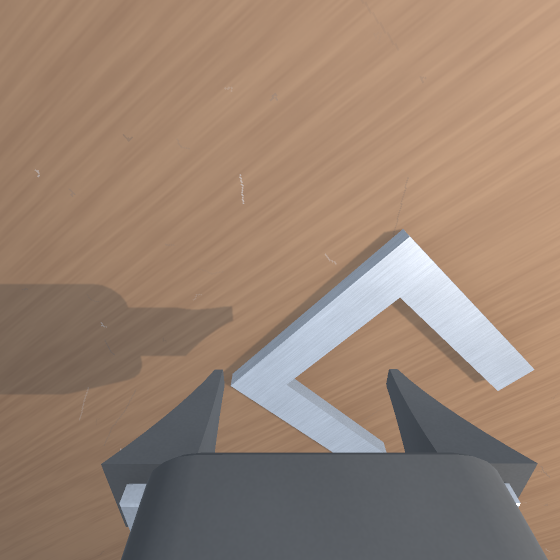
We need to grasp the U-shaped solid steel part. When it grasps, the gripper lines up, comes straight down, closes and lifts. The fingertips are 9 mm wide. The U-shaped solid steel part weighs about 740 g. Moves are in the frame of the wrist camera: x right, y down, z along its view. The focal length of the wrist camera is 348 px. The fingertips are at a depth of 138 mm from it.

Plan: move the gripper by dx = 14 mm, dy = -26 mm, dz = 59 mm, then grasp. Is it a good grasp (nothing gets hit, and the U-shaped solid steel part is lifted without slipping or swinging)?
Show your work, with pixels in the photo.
Open fingertips: (265, 301) and (380, 301)
Their height above the table: 7 mm
Way in: a finger hits the U-shaped solid steel part at (383, 298).
Answer: No
